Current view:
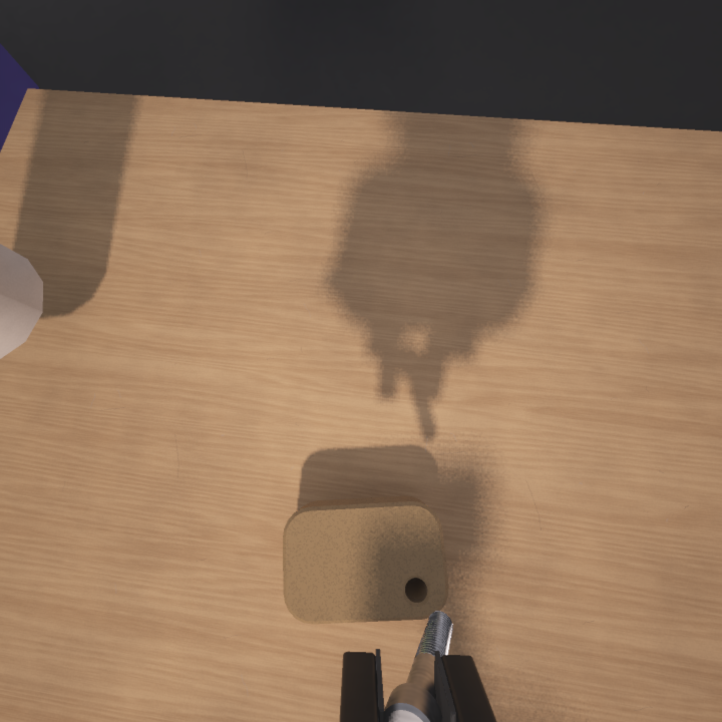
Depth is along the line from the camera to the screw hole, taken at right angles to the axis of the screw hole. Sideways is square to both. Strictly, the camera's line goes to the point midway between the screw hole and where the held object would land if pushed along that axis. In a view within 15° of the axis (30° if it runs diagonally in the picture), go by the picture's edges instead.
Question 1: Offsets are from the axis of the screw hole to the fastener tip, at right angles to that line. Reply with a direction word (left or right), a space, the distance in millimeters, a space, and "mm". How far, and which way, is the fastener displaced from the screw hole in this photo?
right 4 mm
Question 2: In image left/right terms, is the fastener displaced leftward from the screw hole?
No
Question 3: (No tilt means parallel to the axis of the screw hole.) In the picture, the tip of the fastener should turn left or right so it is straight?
left
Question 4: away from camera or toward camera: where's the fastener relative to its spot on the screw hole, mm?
toward camera, 1 mm
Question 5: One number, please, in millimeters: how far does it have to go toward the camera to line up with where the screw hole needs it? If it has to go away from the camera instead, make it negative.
-1 mm
